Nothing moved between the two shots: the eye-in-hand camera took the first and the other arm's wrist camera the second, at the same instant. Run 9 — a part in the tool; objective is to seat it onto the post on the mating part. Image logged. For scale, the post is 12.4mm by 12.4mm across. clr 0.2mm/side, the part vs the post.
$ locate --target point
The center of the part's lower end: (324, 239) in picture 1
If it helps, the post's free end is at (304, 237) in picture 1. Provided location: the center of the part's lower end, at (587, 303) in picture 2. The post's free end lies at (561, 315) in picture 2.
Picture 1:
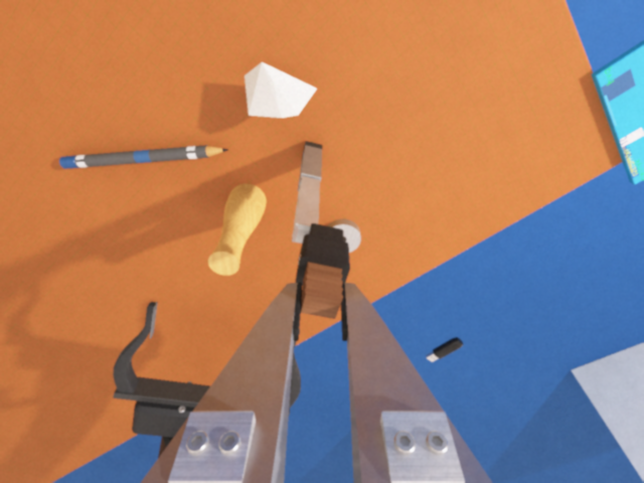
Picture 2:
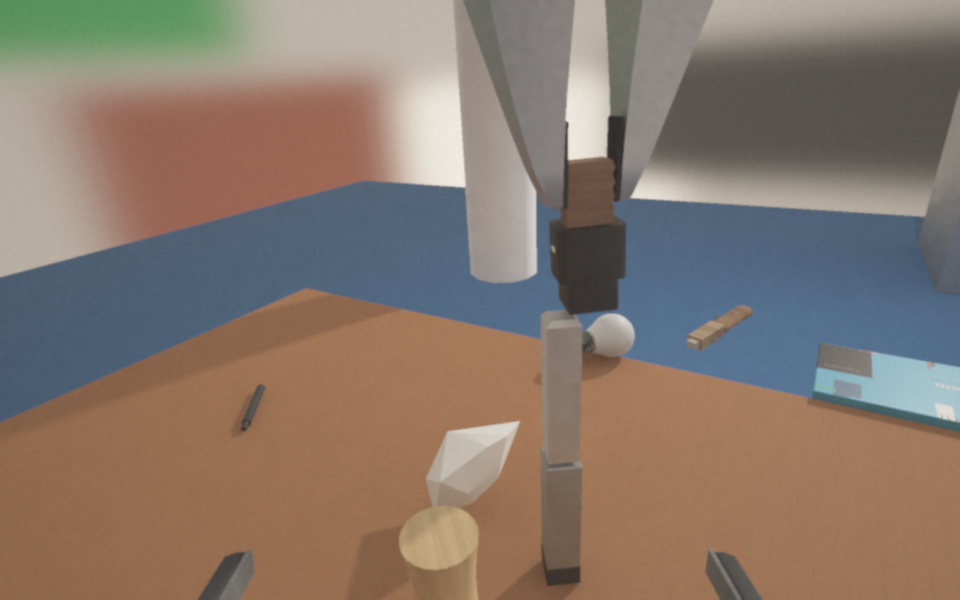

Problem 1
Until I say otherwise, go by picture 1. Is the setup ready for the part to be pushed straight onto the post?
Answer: Not yet. Swing the part's back end 2° away from the camera, pivoting on its leading end. Shift the part 10.5 mm left and 0.7 mm away from the camera. Then push it straight on.

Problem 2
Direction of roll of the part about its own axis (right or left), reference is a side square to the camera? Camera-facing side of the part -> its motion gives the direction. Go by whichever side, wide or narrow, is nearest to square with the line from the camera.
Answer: right

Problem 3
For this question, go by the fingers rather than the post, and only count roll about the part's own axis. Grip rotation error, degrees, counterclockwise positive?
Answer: -13°
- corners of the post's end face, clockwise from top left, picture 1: (298, 229), (313, 232), (310, 244), (295, 241)
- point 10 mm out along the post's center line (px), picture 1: (303, 248)
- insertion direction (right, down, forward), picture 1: [0.00, -0.55, 0.83]
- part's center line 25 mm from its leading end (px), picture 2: (586, 236)
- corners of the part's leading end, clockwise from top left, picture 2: (558, 297), (604, 292), (619, 310), (569, 315)
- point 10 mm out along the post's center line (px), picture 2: (561, 289)
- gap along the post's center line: 2.4 mm
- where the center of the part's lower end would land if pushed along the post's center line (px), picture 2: (587, 309)
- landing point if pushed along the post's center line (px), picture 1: (324, 236)

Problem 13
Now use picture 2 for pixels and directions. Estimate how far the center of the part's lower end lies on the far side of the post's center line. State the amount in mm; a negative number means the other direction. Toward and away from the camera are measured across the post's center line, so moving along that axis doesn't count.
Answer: 5.0

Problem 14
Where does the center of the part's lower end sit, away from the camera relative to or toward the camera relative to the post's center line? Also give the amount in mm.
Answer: 5.0 mm away
